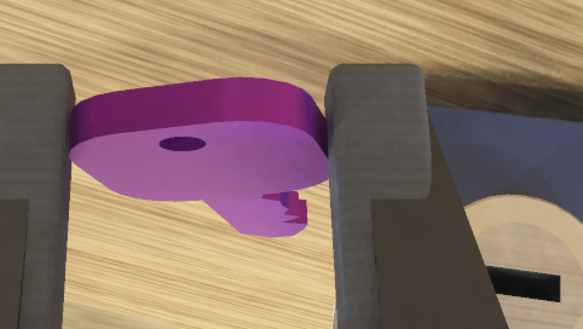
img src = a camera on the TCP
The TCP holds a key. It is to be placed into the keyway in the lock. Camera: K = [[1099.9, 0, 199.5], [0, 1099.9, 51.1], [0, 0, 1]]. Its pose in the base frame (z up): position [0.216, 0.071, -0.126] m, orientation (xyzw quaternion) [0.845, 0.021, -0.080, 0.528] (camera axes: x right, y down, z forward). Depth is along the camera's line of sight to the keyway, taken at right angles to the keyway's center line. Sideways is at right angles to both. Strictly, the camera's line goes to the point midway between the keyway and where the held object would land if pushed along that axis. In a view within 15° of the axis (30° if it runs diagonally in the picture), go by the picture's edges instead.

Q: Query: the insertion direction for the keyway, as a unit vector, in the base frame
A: [0.01, -1.00, 0.00]
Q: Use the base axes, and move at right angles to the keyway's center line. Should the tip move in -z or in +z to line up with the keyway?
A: +z
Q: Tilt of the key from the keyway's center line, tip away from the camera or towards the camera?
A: Away
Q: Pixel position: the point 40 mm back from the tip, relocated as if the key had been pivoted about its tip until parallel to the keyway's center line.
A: [284, 77]
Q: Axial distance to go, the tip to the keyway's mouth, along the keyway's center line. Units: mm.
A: 2.6 mm
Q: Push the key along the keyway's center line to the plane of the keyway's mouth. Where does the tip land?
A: [282, 231]
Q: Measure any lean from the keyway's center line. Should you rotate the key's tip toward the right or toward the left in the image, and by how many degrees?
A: Toward the left, 11.2°
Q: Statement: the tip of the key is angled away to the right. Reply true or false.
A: true
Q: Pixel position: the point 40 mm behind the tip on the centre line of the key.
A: [170, 111]
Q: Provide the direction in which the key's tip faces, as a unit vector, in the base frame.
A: [0.24, -0.97, -0.09]
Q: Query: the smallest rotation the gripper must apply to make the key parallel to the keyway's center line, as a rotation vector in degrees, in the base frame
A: [-5, 0, -13]
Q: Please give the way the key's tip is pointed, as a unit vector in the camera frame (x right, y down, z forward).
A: [0.30, 0.37, 0.88]
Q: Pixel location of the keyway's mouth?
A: [521, 283]
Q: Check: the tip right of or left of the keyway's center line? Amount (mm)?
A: Left, 27.0 mm
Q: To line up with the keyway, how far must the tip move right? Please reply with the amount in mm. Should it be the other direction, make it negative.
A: 27.0
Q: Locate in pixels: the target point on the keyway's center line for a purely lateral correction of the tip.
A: [525, 277]
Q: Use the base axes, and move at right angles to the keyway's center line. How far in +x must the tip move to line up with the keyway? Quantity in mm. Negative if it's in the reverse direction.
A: 27.3
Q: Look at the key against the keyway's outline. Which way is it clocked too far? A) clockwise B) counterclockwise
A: B
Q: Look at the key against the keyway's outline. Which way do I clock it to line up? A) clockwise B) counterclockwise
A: A
